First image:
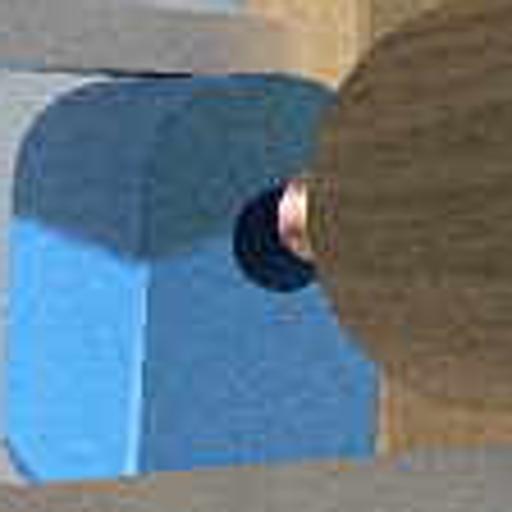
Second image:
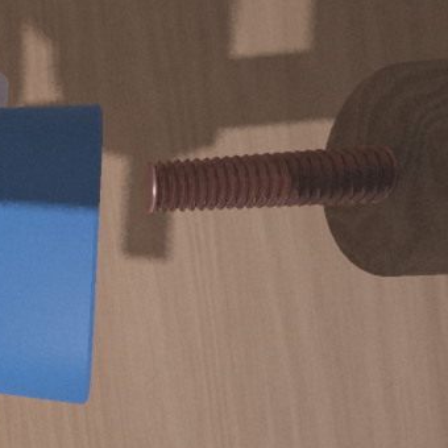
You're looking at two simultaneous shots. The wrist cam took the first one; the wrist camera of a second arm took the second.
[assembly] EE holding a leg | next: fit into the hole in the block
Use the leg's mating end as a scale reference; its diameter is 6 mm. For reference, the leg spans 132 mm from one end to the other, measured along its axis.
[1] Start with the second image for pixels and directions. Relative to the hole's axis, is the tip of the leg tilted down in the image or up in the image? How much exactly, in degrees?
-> 4 deg down
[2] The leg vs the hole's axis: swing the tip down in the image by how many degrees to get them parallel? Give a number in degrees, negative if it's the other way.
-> -4
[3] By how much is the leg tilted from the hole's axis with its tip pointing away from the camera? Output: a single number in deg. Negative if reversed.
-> -1
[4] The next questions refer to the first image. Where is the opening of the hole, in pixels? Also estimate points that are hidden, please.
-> (286, 238)
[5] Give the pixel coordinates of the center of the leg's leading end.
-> (323, 216)
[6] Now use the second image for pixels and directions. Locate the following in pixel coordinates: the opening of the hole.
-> (96, 202)
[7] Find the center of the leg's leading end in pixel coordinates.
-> (147, 187)
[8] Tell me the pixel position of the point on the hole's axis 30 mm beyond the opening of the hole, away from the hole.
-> (408, 207)
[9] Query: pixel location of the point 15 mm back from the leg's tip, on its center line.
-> (298, 178)
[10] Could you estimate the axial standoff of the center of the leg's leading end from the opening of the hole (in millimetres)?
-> 5.5
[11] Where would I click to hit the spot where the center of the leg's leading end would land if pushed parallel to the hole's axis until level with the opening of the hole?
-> (96, 187)
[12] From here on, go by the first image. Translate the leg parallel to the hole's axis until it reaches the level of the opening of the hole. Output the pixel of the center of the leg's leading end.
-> (288, 212)
